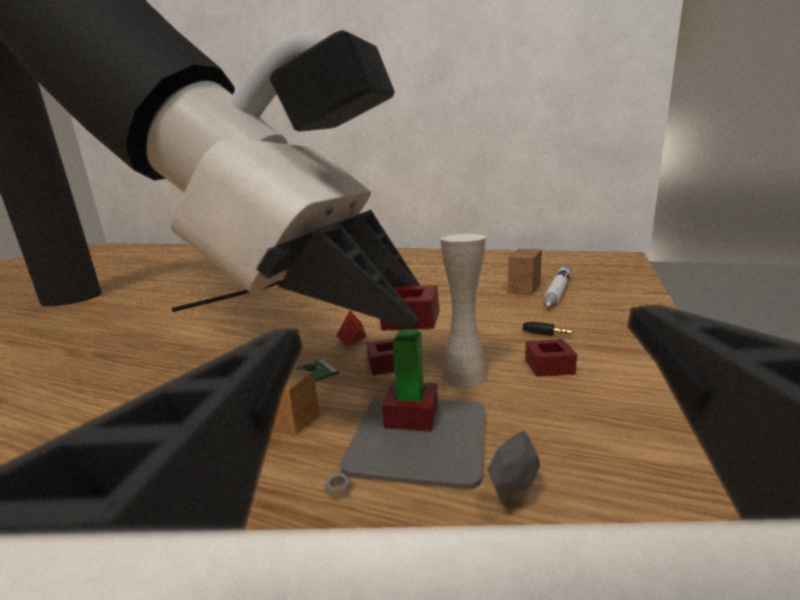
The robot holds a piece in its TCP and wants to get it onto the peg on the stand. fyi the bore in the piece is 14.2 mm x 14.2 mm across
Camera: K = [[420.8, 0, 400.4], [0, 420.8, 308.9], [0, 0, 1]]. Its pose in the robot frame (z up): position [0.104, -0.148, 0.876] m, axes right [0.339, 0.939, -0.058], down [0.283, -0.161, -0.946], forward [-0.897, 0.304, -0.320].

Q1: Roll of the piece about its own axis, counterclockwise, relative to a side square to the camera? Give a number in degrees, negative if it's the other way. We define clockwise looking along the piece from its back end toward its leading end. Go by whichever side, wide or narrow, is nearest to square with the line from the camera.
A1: -12
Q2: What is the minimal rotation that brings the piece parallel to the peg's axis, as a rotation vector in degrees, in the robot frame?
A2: [-3, 2, 0]
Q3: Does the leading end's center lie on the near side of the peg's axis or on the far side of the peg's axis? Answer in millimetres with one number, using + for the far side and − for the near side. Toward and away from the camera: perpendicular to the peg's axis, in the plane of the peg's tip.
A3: -1.7
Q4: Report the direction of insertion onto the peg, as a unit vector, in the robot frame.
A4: [0.00, 0.00, -1.00]
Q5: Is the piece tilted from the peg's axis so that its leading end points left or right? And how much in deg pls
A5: Right, 3°
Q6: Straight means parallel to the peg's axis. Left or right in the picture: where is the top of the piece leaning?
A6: Left
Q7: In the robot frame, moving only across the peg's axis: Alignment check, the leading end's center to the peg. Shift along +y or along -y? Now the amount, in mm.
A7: -y, 1.9 mm
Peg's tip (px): [407, 332]
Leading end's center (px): [411, 320]
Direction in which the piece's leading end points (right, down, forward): [0.11, 0.94, 0.31]
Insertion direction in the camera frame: [0.06, 0.95, 0.32]
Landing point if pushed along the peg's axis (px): [412, 333]
